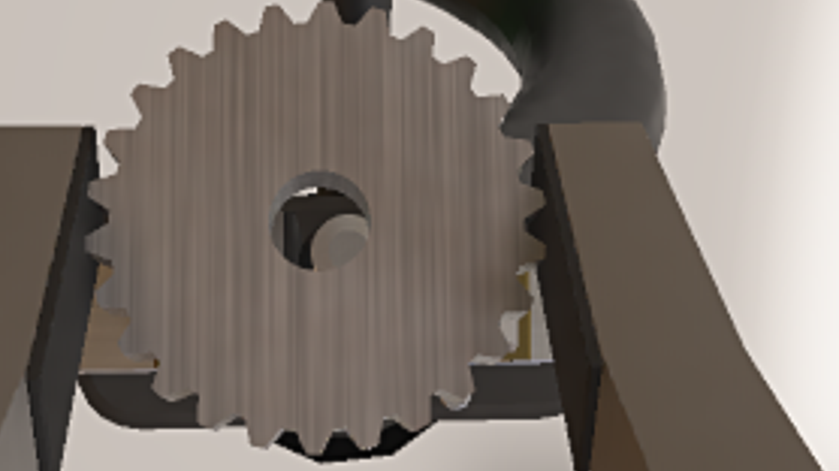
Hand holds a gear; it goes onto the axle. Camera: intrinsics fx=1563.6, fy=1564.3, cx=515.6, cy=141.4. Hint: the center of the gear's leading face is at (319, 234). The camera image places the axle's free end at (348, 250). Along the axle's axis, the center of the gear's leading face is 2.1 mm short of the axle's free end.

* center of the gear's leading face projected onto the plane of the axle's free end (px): (320, 236)
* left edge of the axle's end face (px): (328, 250)
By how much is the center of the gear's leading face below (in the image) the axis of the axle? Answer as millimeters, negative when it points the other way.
-1
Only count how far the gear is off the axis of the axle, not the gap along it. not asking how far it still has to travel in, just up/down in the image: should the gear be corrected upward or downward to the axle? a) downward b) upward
a
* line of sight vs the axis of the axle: 4°
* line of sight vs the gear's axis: 8°
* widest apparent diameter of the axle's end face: 41 px
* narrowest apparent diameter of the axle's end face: 40 px
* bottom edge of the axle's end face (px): (348, 270)
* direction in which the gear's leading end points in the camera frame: [-0.12, 0.20, 0.97]
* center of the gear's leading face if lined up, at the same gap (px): (348, 248)
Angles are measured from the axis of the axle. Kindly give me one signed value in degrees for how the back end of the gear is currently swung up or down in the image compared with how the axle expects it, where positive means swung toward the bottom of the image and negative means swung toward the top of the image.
-4°
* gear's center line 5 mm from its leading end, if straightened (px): (319, 229)
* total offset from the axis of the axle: 3 mm
